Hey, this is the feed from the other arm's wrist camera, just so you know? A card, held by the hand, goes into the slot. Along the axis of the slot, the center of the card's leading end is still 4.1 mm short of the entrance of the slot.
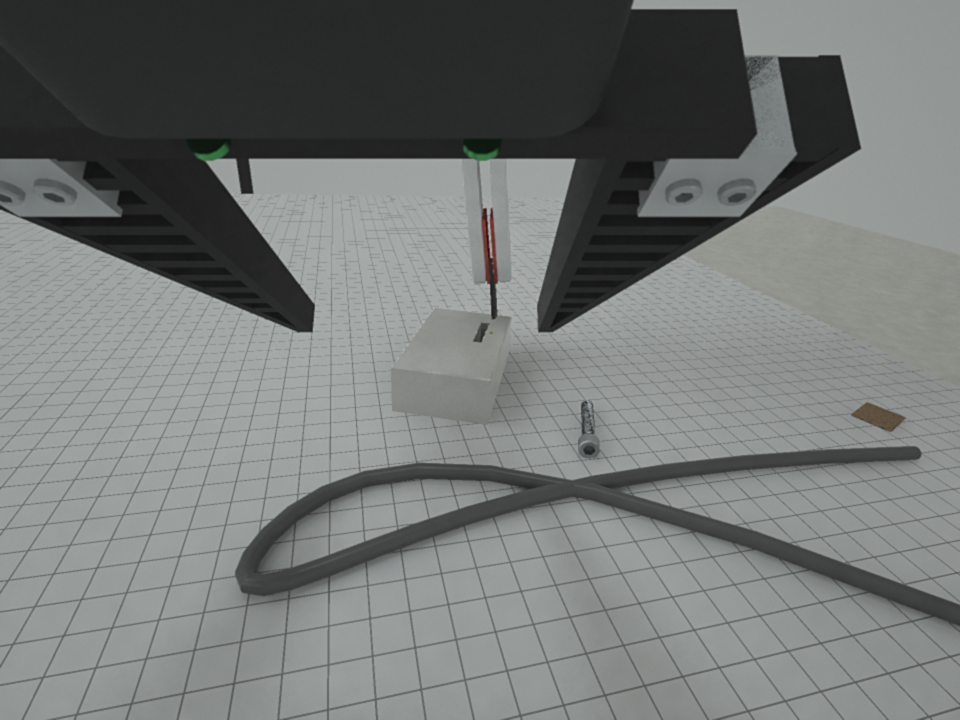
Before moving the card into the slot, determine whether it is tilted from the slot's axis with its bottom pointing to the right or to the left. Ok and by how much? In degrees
7° right
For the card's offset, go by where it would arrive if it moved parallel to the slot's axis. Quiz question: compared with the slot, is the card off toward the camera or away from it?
Away from it
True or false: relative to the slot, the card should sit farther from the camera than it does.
False
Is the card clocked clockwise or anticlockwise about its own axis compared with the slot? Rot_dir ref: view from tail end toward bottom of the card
Anticlockwise
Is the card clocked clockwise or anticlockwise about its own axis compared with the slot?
Anticlockwise
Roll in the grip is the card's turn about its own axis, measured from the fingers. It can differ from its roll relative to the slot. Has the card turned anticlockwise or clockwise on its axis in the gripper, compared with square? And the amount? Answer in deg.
0°
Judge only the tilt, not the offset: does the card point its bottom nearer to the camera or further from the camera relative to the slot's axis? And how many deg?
18° nearer
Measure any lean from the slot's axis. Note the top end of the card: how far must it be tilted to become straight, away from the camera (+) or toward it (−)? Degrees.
-18°
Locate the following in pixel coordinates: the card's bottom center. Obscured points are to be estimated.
(494, 317)
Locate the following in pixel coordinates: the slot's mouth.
(481, 331)
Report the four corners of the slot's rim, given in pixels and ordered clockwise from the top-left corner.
(481, 322), (489, 323), (481, 342), (472, 341)
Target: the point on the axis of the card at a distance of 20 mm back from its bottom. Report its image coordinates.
(492, 280)
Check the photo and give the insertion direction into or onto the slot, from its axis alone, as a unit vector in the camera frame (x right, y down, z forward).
[-0.06, 0.89, 0.45]
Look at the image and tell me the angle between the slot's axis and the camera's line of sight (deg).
66
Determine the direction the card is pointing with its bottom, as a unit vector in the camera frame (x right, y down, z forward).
[0.05, 0.99, 0.16]
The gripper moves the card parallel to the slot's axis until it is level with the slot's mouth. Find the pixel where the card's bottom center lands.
(494, 324)
